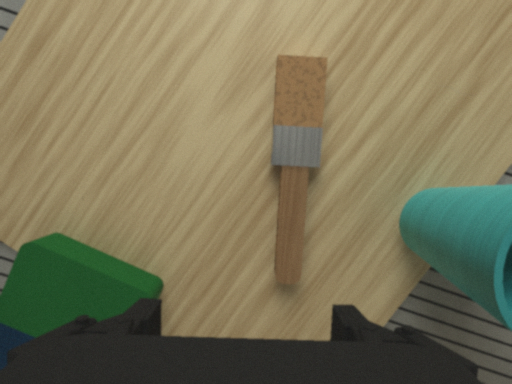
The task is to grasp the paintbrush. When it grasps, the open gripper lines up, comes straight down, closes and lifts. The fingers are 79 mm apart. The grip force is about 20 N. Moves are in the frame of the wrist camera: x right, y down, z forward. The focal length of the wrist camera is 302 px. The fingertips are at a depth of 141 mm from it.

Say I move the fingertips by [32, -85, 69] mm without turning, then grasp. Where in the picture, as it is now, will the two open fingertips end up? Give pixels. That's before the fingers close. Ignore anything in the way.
[239, 156] and [352, 160]

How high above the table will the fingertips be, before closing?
4 mm

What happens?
It's held firmly, and lifts cleanly.

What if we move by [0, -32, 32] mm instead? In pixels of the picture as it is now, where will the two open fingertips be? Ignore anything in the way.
[179, 241] and [316, 246]

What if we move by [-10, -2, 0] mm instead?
[141, 318] and [310, 323]
